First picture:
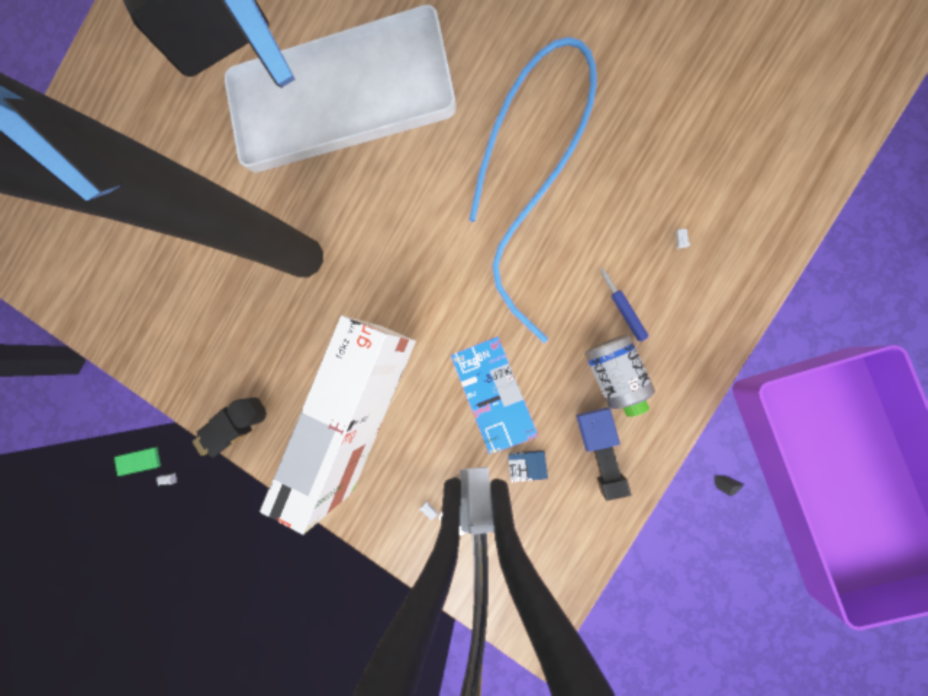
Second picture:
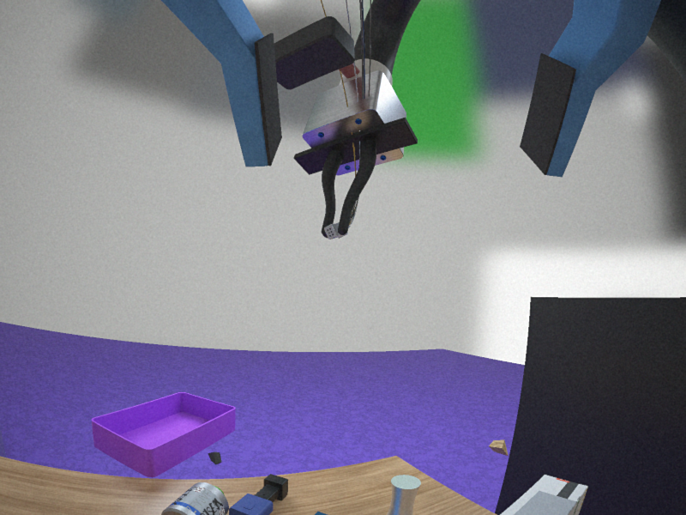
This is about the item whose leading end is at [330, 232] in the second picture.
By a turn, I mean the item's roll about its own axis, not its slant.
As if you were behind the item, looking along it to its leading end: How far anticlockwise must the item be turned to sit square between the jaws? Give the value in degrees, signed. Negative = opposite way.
15
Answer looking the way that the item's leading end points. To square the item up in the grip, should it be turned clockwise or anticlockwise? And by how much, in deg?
anticlockwise, 15 deg
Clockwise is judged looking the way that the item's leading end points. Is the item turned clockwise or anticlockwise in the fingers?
clockwise
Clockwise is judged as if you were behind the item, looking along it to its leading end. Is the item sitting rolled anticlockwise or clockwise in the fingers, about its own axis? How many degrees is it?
clockwise, 15 deg
